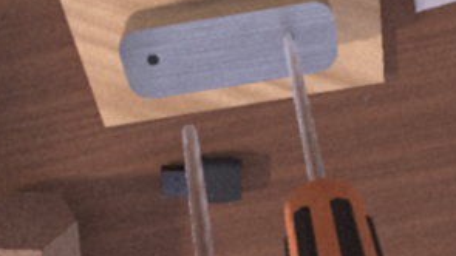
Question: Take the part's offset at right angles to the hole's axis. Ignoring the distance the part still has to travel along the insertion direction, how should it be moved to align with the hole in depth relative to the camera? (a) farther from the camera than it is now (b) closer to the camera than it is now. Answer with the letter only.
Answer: a
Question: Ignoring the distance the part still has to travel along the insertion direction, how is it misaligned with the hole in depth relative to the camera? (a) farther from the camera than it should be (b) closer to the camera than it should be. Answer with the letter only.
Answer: b
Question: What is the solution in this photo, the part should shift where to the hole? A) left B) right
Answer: A
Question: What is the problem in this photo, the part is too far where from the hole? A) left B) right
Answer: B
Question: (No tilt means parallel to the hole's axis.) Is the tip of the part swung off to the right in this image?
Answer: No.
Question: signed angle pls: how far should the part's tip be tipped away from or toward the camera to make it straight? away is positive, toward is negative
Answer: -6°
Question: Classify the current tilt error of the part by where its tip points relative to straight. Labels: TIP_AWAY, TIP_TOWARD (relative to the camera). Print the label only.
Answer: TIP_AWAY
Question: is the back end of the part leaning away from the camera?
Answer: no
